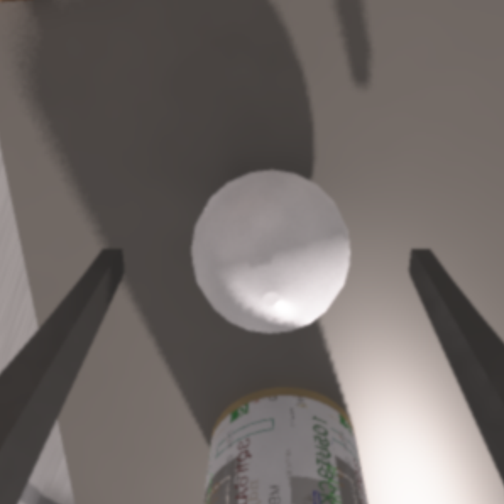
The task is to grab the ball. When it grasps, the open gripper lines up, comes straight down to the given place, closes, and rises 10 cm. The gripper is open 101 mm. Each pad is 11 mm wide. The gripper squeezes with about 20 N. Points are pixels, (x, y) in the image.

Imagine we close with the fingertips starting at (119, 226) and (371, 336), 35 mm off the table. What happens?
It's held firmly, and lifts cleanly.
